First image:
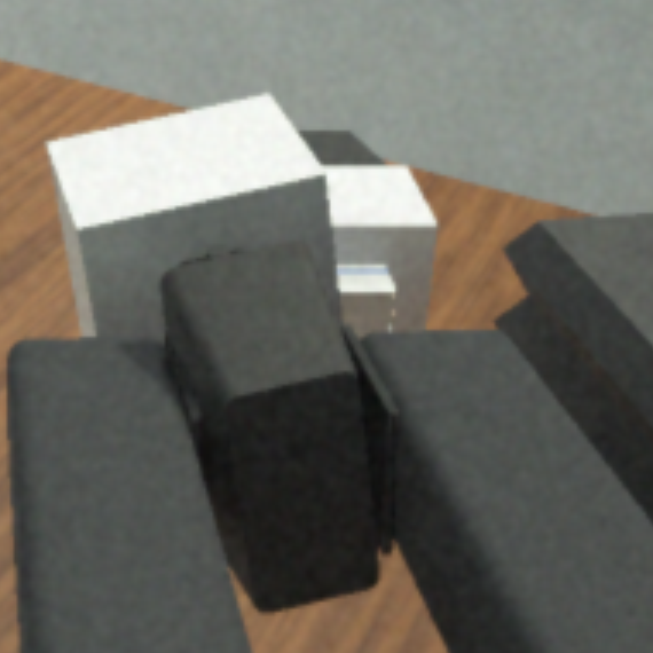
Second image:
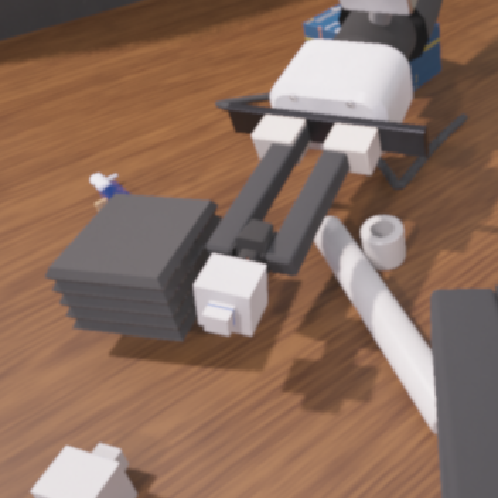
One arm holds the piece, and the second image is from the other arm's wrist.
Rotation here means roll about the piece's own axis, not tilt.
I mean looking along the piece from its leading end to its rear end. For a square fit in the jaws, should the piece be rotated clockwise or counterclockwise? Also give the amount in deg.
10° counterclockwise
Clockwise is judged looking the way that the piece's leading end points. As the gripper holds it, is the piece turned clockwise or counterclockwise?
Counterclockwise
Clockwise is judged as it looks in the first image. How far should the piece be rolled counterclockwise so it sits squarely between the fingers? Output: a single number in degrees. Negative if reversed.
-10
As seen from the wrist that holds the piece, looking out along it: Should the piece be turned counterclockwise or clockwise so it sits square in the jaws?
Clockwise
